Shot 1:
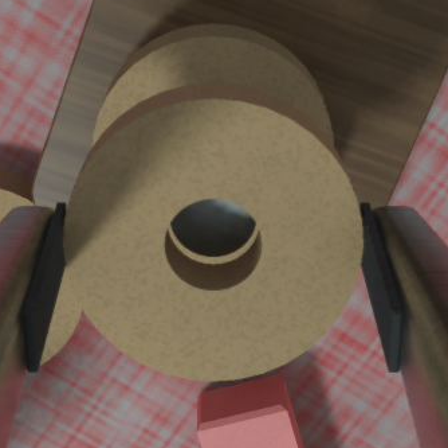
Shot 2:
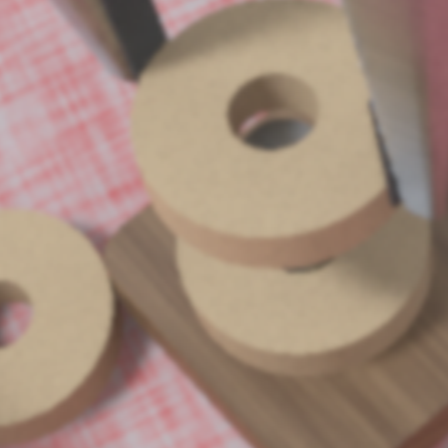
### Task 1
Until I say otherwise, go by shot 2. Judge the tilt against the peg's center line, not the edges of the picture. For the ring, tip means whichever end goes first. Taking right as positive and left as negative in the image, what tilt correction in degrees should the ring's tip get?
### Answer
1.8°
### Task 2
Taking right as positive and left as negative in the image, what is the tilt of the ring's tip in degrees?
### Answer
-1.8°
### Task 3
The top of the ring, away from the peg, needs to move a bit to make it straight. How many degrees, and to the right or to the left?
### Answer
1.8° to the left
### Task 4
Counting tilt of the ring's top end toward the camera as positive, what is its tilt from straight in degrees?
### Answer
-2.0°
